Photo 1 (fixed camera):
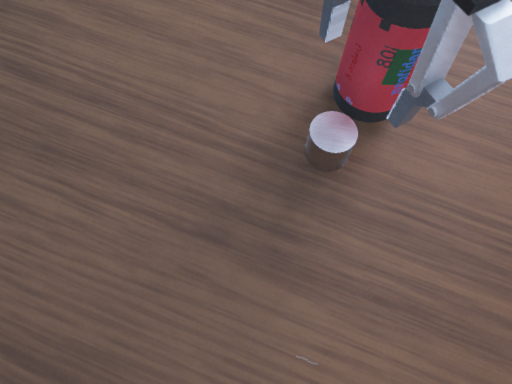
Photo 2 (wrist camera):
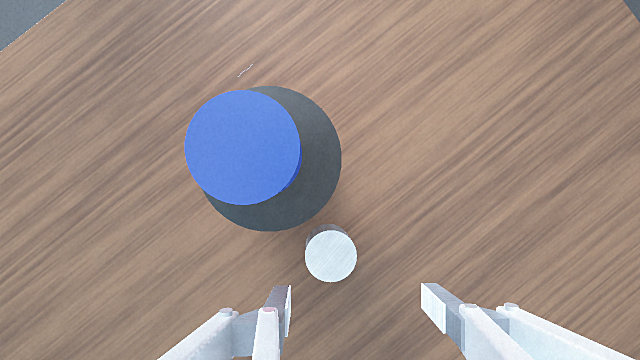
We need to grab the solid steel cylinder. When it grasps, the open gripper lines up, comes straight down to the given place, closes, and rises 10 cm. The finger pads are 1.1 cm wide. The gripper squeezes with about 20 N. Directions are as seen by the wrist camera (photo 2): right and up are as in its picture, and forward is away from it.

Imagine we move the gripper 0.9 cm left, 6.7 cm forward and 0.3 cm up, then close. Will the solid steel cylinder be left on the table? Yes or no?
Yes

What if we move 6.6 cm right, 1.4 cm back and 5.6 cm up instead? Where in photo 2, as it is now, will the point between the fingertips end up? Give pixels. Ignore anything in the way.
(516, 177)

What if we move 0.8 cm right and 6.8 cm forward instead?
(357, 260)

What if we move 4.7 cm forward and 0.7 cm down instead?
(347, 280)

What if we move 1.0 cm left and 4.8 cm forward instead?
(331, 268)
